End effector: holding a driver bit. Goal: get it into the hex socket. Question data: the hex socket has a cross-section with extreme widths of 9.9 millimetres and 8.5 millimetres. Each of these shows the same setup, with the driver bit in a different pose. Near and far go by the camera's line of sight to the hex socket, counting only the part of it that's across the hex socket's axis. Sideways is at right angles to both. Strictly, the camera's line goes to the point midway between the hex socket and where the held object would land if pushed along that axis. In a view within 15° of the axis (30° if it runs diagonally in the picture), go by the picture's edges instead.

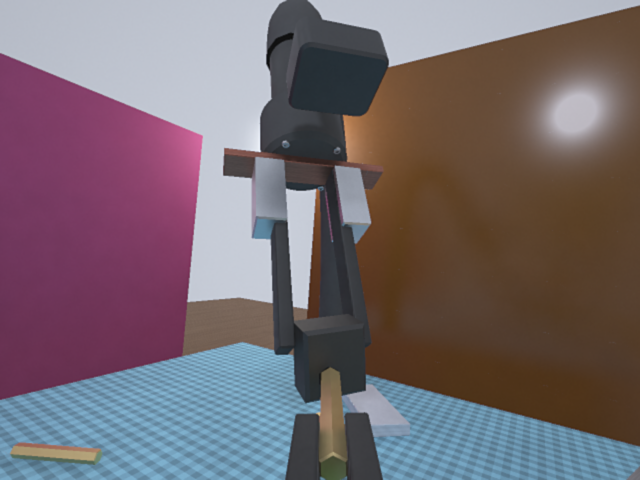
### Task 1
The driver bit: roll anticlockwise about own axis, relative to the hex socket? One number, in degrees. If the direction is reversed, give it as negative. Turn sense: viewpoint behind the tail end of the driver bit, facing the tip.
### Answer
0
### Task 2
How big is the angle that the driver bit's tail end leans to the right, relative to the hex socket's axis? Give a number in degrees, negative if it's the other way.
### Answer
-16
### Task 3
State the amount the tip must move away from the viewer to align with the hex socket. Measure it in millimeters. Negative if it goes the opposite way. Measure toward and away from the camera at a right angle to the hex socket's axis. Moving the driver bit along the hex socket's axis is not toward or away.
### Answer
1
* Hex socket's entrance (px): (328, 377)

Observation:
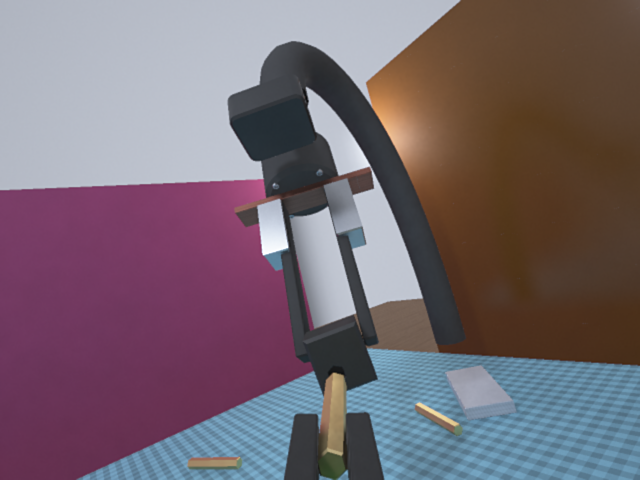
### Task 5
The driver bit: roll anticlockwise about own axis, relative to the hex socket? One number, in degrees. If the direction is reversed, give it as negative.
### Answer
-5
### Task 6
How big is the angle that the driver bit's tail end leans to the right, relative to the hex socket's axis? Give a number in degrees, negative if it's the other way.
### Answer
-2
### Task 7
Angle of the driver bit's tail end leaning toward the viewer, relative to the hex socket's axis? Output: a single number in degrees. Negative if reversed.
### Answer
0
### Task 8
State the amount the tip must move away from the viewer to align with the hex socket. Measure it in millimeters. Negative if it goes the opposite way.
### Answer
7
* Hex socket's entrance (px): (336, 374)

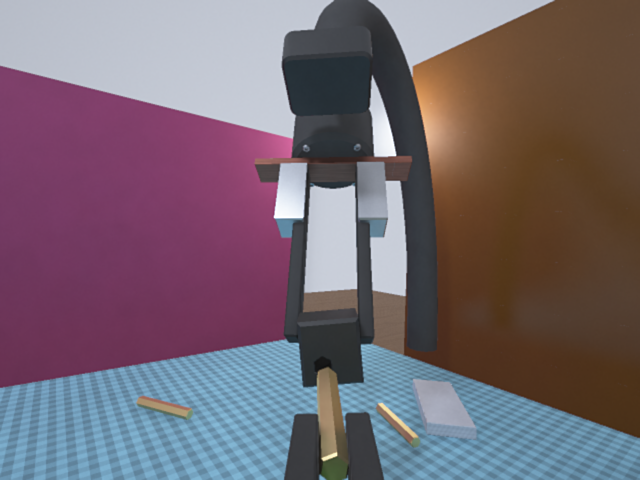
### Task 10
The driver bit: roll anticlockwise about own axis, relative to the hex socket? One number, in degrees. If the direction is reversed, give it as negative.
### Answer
-14
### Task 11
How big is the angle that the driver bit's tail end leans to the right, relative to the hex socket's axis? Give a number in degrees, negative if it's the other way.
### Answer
2
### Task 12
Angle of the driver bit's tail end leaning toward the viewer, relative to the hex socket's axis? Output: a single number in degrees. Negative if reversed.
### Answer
0
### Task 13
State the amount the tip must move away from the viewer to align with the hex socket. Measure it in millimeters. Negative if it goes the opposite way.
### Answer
1
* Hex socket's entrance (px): (322, 366)

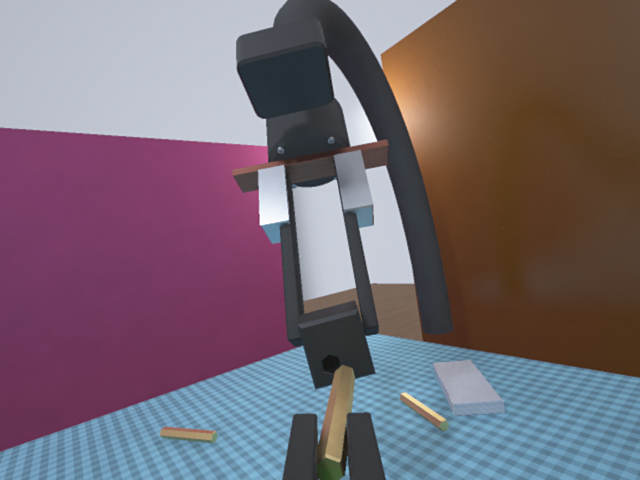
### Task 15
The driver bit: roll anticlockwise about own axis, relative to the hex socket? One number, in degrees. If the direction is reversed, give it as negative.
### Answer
-1
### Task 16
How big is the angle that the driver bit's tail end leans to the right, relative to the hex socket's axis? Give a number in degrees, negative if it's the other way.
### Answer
-8
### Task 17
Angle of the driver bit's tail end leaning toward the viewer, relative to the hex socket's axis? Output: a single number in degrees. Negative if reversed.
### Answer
-1
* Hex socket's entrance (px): (331, 364)
